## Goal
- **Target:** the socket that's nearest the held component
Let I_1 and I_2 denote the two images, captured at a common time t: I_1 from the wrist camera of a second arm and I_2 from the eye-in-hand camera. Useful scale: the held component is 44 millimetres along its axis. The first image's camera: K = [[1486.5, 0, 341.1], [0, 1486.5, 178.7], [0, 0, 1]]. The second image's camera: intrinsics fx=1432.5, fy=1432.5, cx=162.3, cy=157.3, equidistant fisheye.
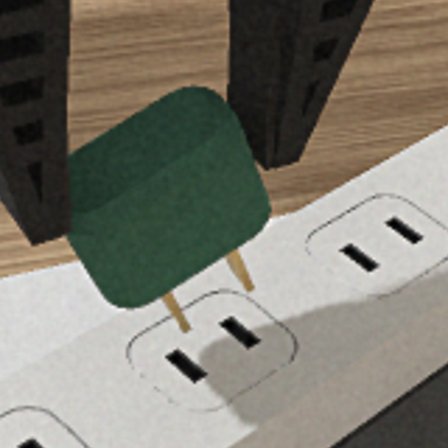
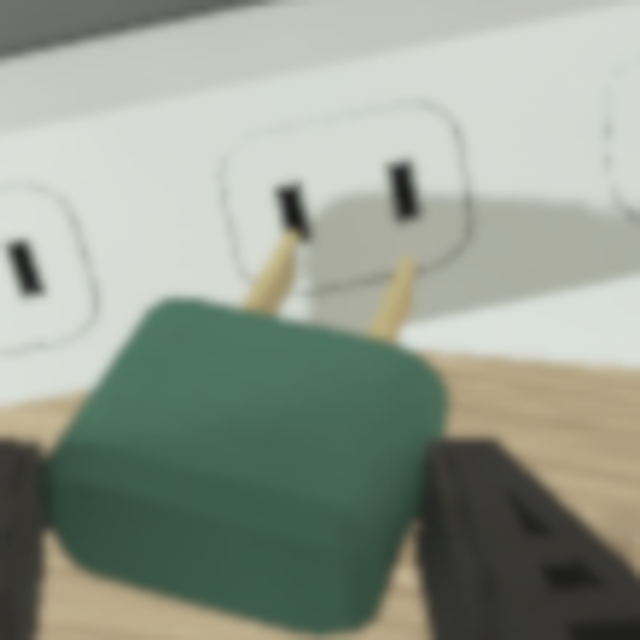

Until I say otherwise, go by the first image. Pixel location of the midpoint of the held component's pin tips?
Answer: (211, 299)
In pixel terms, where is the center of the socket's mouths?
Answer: (213, 348)
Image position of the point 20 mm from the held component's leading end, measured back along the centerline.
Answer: (180, 237)
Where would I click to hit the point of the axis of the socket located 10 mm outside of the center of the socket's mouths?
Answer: (217, 309)
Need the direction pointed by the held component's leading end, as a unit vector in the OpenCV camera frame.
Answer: [0.18, 0.56, 0.81]
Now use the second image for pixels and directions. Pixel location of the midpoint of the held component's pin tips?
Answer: (349, 268)
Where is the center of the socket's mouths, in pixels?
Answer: (348, 203)
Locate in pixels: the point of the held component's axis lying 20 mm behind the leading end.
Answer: (290, 383)
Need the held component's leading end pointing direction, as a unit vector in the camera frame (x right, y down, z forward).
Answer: [0.38, -0.48, 0.79]
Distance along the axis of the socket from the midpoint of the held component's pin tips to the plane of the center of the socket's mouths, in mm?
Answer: 13 mm
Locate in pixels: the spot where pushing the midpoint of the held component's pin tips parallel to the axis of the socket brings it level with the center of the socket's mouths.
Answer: (335, 206)
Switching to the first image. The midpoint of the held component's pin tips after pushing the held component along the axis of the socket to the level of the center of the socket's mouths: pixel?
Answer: (206, 353)
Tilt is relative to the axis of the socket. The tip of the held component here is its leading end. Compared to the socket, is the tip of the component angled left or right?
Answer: Right.
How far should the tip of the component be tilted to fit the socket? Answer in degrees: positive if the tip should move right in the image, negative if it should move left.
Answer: -17°
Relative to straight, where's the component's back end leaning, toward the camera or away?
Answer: It's leaning toward the camera.
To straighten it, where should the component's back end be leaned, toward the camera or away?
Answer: It should be leaned away from the camera.
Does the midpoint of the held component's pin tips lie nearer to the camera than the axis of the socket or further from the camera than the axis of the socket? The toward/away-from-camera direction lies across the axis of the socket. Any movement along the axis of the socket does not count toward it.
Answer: nearer
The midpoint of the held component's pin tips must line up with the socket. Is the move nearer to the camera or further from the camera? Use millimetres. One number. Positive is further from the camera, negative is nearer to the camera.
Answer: 1
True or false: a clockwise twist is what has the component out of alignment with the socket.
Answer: True
